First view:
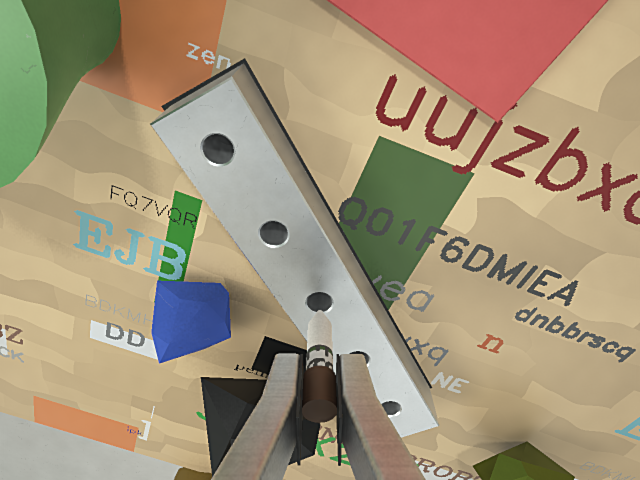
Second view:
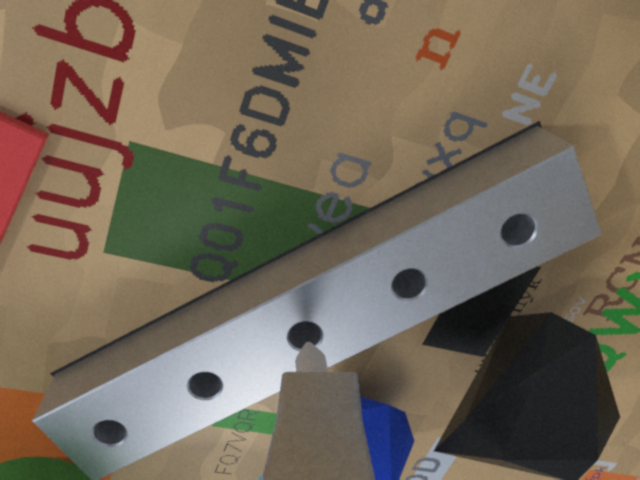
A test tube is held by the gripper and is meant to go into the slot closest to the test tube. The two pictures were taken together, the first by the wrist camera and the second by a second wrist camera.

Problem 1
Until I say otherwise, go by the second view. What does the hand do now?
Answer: Move the test tube 0.6 mm left. Then slide it straight in.
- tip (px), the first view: [319, 312]
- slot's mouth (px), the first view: [319, 303]
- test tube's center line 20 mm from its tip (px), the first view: [319, 352]
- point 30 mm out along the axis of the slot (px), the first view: [318, 363]
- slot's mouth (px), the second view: [305, 336]
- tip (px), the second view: [308, 344]
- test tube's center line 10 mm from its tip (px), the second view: [311, 366]
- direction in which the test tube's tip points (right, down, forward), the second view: [-0.10, -0.41, 0.91]
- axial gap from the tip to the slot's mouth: 4.4 mm
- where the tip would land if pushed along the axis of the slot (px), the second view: [307, 335]
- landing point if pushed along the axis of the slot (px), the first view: [319, 304]
